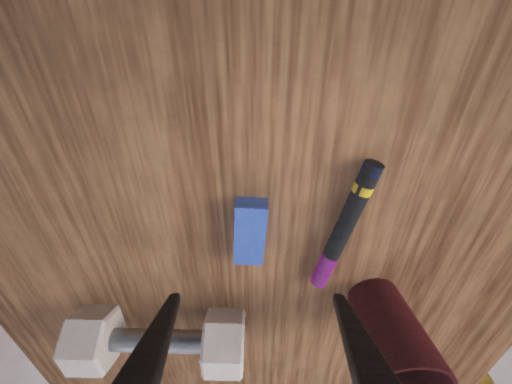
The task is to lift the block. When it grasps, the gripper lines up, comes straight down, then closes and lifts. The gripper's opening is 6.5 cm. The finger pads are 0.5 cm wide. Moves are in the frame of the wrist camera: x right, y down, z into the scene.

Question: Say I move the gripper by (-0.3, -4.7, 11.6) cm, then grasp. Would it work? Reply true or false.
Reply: false
